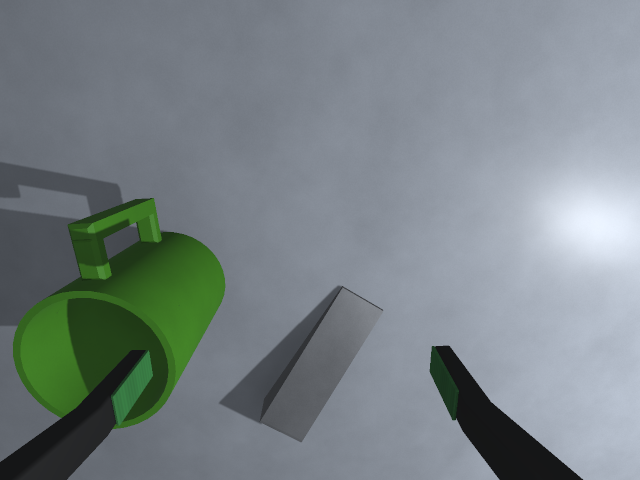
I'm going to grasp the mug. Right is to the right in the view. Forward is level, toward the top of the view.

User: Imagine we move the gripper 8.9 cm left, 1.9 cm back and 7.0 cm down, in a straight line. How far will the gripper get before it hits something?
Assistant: About 8.8 cm

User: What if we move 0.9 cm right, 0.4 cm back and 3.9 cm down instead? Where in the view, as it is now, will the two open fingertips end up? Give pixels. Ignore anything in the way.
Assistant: (207, 320) and (424, 317)

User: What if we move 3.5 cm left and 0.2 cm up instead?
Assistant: (50, 367) and (335, 363)

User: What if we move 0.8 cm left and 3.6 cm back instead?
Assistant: (143, 442) and (402, 438)

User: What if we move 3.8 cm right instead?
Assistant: (256, 362) and (533, 358)

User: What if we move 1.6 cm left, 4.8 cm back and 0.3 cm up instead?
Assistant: (122, 473) and (380, 469)
